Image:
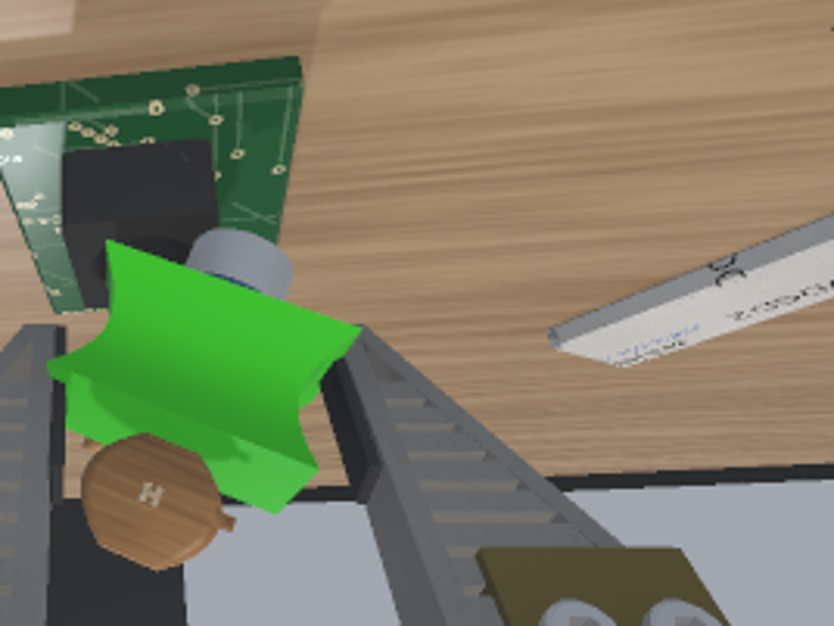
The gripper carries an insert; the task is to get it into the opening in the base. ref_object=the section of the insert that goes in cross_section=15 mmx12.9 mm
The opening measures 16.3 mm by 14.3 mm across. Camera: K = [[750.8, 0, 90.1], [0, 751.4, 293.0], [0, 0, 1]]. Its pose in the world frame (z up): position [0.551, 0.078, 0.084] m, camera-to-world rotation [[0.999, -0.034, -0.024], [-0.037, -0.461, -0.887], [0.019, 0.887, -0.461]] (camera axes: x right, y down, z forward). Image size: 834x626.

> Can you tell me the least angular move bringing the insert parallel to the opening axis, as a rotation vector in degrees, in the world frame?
[-1, 25, 0]
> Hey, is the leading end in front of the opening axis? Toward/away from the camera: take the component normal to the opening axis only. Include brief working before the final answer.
Leading end at [244, 258], opening at [144, 266]
Gap along the axis ≈ 2.7 mm
Pushed straight in, it lands at [241, 239]
Its miss has a component of 16.4 px toward the viewer
Scale that way ≈ 3.81 px/mm
Offset = 16.4 / 3.81 = 4.3 mm
Answer: yes
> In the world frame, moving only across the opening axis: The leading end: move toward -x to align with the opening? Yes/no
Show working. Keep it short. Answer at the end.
Move to the right ≈ -12.9 mm, along [0.99, 0.13, 0.00]
Move away from the viewer ≈ 4.3 mm, along [0.13, -0.99, 0.00]
x: -12.9 × 0.99 + 4.3 × 0.13 = -12.2 mm
Answer: yes
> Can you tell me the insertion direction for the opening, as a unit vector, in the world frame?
[0.00, 0.00, -1.00]
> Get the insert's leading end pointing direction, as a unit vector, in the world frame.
[0.41, 0.02, -0.91]
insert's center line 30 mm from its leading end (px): [158, 478]
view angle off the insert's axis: 60 degrees
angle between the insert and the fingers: 33 degrees
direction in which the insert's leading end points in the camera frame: [0.40, -0.83, 0.39]
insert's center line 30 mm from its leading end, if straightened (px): [275, 499]
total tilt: 25 degrees
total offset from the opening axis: 13.6 mm
